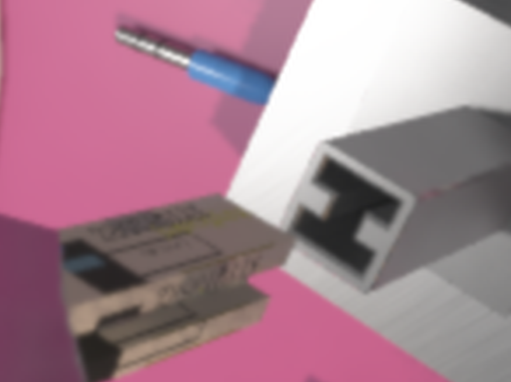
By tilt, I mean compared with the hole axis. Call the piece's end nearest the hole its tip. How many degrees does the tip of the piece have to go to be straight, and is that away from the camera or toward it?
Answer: 2°, toward the camera
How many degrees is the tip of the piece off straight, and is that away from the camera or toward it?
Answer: 2°, away from the camera
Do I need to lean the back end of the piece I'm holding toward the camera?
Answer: No.
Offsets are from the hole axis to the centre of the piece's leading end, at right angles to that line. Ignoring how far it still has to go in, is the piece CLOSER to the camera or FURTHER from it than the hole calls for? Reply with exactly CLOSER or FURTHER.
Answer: FURTHER
